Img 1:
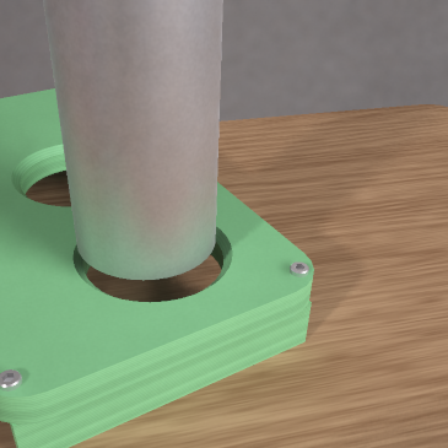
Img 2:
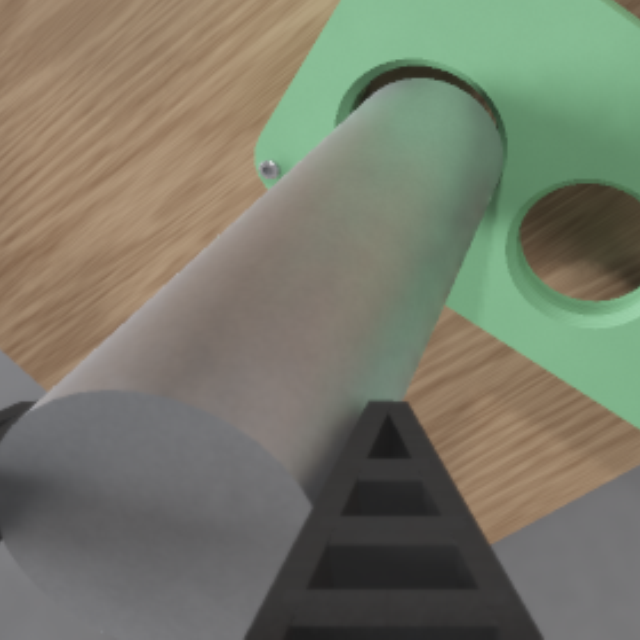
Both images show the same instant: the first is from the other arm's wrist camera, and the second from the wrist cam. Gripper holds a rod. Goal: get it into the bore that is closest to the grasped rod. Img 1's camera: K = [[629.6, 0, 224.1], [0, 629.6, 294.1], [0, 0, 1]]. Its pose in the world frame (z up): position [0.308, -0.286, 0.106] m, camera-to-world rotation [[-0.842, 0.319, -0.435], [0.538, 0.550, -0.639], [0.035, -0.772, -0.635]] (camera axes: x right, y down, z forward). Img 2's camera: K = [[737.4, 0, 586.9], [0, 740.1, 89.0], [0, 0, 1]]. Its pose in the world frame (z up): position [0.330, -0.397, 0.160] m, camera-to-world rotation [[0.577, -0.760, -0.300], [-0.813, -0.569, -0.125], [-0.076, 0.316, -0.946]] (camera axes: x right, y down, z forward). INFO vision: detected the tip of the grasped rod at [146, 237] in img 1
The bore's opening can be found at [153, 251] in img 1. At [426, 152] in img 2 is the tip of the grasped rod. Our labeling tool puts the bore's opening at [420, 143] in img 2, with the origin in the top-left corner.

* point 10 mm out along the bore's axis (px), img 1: [152, 214]
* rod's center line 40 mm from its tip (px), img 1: [137, 64]
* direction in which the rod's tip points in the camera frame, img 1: [-0.04, 0.77, 0.63]
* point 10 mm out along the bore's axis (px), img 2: [405, 163]
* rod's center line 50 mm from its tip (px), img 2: [326, 292]
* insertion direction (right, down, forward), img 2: [0.08, -0.32, 0.95]
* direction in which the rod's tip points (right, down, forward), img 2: [0.08, -0.32, 0.95]
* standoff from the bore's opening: 2.8 mm
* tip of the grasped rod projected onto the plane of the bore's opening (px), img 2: [430, 146]
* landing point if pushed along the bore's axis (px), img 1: [147, 247]
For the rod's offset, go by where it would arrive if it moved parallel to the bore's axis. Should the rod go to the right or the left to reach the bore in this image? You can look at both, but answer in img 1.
The right
